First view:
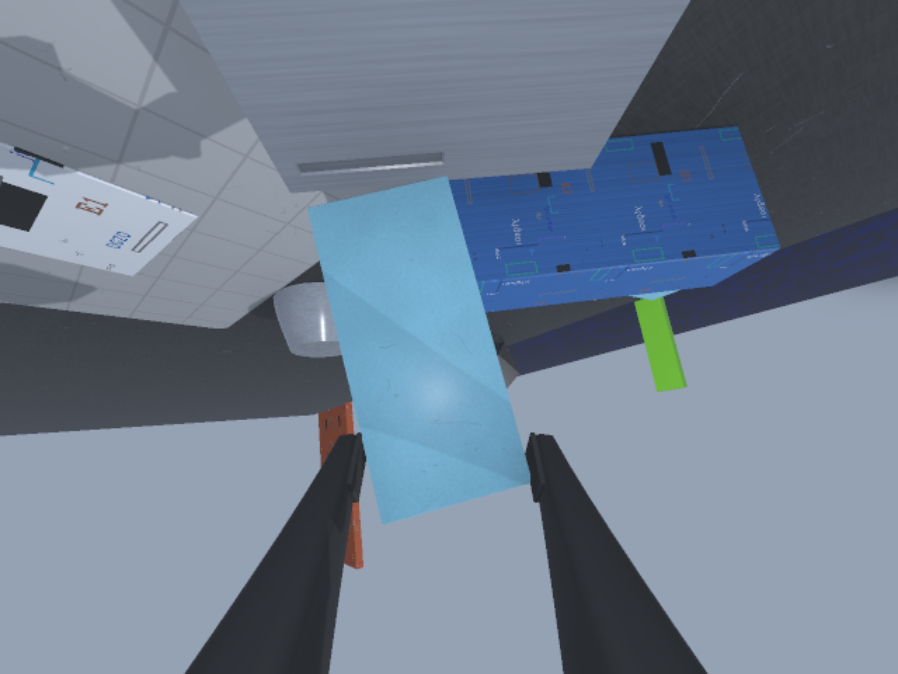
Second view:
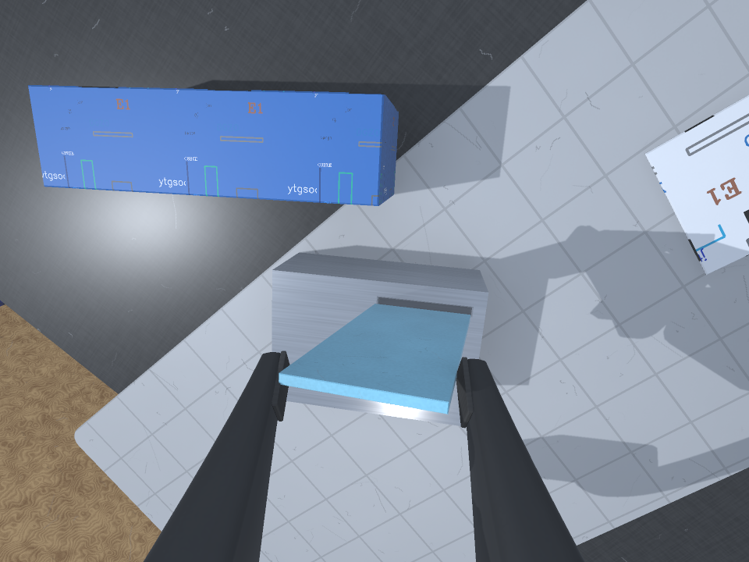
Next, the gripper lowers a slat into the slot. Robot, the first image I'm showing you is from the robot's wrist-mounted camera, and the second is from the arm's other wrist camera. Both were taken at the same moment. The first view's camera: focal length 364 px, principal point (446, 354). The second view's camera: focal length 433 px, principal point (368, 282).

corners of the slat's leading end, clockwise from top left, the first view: (306, 207), (446, 174), (446, 180), (310, 212)
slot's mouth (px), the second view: (424, 306)
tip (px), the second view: (421, 312)
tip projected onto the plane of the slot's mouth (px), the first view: (375, 165)
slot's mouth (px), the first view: (371, 164)
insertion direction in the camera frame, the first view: [-0.13, -0.97, 0.21]
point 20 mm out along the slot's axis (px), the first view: (377, 225)
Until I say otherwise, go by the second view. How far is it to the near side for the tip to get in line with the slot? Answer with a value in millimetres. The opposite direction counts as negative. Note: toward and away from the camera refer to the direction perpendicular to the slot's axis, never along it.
-0.6
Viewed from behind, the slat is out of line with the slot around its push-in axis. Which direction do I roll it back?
Clockwise
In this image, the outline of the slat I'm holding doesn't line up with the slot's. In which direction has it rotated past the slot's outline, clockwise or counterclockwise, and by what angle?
Counterclockwise, 2°.
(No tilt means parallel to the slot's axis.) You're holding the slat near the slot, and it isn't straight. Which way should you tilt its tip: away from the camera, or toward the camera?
toward
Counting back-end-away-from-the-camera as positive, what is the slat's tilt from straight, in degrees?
-6 degrees
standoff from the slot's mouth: 9.5 mm
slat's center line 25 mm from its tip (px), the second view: (410, 326)
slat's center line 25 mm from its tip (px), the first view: (399, 275)
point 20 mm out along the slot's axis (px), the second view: (422, 322)
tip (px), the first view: (378, 193)
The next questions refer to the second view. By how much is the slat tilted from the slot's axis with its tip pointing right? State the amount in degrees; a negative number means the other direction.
8
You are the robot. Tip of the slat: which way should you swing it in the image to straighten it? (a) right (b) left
b
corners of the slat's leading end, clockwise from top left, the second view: (375, 303), (470, 314), (469, 321), (374, 310)
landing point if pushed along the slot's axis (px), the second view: (421, 305)
